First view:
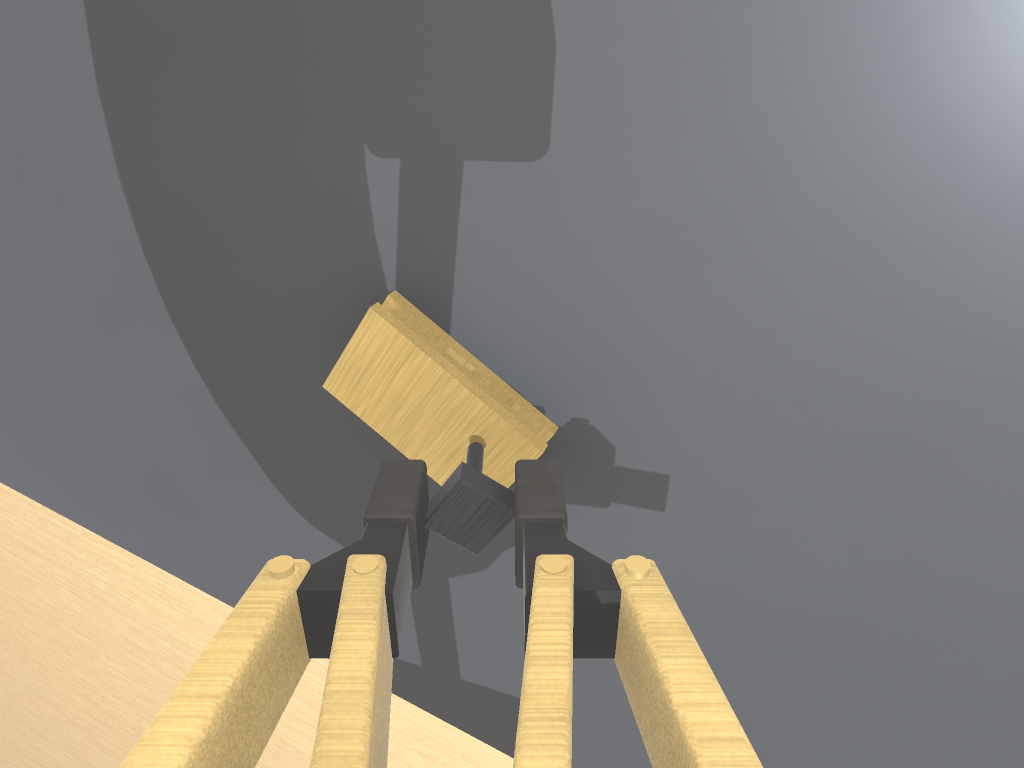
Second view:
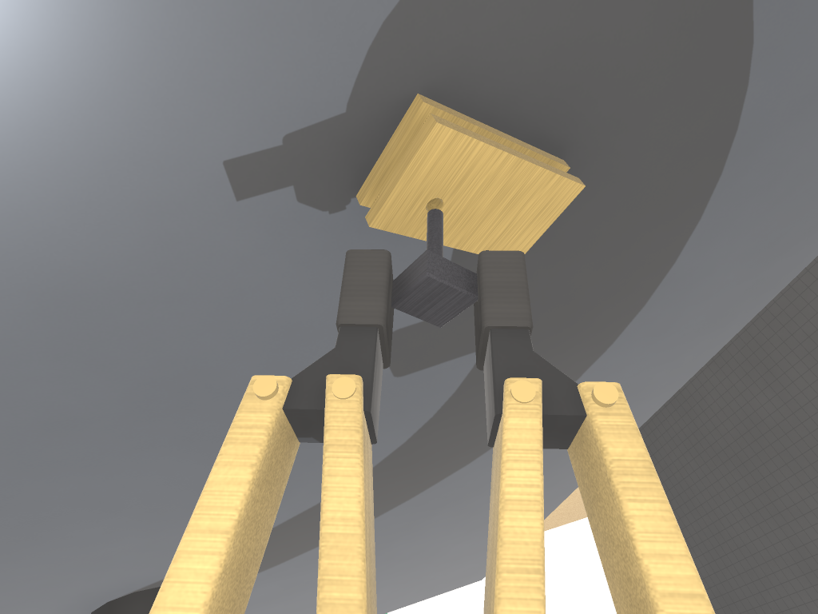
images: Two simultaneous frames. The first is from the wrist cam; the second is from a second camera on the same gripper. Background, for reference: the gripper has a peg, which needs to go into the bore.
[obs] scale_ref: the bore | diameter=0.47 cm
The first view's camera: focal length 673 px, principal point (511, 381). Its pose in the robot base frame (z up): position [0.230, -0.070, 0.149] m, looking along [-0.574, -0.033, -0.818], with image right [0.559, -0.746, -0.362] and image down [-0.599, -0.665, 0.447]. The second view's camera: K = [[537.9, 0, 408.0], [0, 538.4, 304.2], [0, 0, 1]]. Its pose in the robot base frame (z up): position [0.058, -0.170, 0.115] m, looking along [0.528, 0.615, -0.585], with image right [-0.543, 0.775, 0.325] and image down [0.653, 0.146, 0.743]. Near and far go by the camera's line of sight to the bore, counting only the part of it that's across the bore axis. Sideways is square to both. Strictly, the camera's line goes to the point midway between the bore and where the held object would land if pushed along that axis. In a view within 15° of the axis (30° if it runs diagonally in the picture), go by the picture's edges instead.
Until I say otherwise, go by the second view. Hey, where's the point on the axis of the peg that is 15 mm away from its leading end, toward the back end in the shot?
(434, 257)

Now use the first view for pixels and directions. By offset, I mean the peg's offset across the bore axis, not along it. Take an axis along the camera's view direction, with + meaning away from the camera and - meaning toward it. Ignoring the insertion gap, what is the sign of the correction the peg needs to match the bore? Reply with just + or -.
+

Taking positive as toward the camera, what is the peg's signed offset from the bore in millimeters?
+0.7 mm

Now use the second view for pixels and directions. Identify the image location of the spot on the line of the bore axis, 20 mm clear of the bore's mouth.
(463, 257)

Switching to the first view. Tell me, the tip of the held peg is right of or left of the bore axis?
Right

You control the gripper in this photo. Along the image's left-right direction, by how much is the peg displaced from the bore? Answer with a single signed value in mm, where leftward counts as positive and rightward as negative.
-0.7 mm

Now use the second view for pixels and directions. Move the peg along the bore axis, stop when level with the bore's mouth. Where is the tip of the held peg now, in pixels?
(431, 207)

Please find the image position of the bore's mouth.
(434, 205)

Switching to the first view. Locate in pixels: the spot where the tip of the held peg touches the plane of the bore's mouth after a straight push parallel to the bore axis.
(480, 443)

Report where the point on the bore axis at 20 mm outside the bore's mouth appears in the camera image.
(443, 486)

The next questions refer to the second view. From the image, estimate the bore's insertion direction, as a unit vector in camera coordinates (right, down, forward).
[-0.32, -0.74, 0.59]

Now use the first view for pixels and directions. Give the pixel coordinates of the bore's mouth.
(477, 443)

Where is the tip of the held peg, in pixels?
(475, 449)

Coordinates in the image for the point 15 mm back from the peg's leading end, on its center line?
(472, 482)

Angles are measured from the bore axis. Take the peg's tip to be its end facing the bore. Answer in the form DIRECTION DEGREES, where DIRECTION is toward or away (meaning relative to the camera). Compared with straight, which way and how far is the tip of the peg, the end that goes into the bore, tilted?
away 13

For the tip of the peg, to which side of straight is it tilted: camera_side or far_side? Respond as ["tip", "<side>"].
["tip", "far_side"]

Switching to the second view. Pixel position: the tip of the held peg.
(435, 214)

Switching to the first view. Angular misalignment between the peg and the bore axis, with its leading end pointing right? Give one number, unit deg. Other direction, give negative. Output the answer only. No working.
-17

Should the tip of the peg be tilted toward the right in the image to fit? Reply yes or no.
yes
